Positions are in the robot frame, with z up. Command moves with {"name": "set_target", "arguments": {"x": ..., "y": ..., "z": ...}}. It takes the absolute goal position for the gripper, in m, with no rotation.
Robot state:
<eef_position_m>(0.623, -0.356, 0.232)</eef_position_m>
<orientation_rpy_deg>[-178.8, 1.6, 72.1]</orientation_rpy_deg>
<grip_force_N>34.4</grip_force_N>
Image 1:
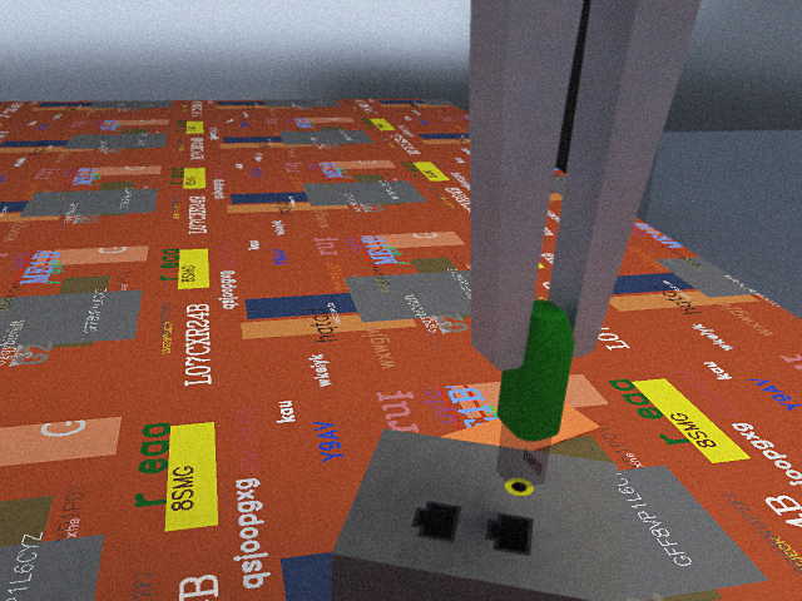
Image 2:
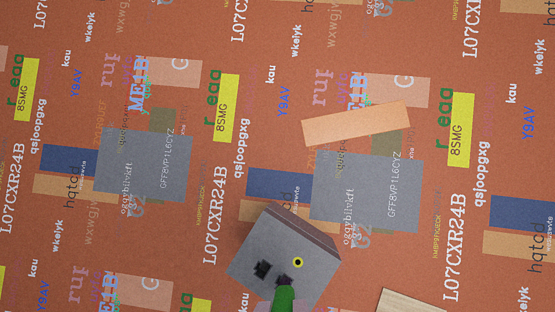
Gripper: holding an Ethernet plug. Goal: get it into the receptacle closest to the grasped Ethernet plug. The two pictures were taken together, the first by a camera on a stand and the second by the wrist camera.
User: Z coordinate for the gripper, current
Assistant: 0.232 m
